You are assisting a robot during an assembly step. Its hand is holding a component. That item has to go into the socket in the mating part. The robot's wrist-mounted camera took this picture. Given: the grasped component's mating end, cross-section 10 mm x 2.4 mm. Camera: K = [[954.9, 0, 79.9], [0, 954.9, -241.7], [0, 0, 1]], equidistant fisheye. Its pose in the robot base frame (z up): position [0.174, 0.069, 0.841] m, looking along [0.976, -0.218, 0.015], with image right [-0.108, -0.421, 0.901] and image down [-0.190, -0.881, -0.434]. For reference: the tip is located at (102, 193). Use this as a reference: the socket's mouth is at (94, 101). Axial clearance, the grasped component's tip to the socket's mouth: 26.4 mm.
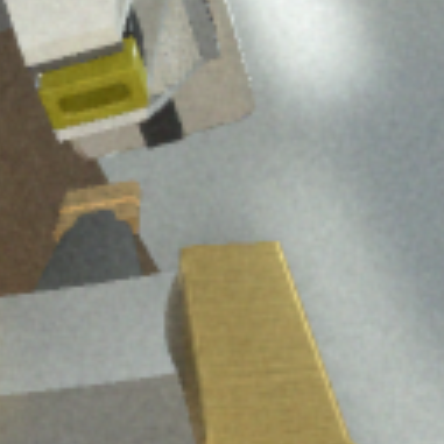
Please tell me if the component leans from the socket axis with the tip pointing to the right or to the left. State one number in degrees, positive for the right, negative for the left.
4
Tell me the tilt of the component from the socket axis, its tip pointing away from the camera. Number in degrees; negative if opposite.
16
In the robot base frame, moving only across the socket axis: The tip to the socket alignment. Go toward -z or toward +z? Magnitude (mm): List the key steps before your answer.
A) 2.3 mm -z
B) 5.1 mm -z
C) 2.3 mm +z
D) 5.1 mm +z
Move to the right ≈ -1.0 mm, along [-0.12, -0.41, 0.91]
Move further from the camera ≈ 3.4 mm, along [0.05, -0.91, -0.40]
z: -1.0 × 0.91 + 3.4 × -0.4 = -2.3 mm
So: A
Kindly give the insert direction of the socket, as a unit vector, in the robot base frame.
[0.99, 0.00, 0.13]
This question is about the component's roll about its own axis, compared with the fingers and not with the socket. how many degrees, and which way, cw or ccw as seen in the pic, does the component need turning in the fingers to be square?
13° cw
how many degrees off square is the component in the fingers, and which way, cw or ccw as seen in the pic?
13° ccw
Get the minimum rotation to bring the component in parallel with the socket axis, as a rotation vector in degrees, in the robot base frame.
[-2, -3, 16]
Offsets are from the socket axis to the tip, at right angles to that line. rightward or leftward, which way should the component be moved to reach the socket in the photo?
leftward
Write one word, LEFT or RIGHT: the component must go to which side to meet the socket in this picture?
LEFT
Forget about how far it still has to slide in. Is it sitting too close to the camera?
Yes
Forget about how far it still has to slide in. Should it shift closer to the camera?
No
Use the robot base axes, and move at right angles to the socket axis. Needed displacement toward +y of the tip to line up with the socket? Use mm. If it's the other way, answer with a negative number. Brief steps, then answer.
Move to the right ≈ -1.0 mm, along [-0.12, -0.41, 0.91]
Move further from the camera ≈ 3.4 mm, along [0.05, -0.91, -0.40]
y: -1.0 × -0.41 + 3.4 × -0.91 = -2.7 mm
So: -2.7
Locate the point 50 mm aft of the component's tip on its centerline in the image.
(63, 431)
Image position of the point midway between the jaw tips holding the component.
(73, 294)
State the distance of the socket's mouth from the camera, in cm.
15.0 cm
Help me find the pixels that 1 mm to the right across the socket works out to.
6.5
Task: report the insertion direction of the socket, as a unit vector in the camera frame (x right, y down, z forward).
[0.01, -0.24, 0.97]
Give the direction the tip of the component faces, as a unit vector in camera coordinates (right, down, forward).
[0.08, 0.03, 1.00]
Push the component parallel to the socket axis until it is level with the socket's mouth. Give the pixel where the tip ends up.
(100, 82)
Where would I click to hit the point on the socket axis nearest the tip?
(94, 212)
